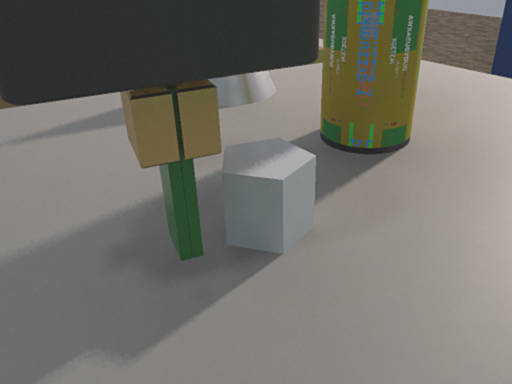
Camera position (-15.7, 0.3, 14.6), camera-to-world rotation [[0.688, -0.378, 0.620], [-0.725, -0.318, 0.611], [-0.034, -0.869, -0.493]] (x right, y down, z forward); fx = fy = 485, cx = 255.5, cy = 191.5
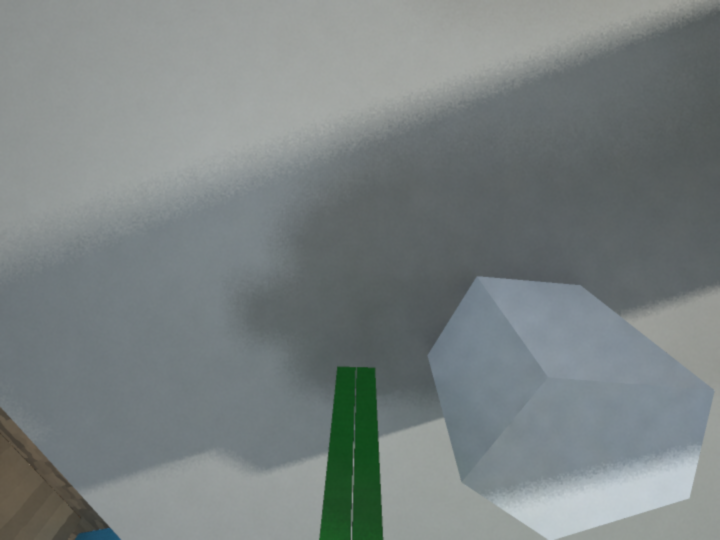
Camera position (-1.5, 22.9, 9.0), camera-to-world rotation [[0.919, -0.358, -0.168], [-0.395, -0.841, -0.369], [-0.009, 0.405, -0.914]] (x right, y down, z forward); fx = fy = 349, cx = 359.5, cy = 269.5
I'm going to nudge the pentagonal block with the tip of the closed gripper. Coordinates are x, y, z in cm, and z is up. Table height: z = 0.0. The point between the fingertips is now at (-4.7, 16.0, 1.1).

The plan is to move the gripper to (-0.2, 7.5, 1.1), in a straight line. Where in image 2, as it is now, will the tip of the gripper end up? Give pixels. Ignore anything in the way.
(562, 525)

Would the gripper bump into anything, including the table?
No.

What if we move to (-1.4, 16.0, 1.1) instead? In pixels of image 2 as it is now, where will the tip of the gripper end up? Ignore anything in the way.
(461, 363)

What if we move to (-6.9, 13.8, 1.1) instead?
(318, 464)

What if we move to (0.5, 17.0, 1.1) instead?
(522, 309)
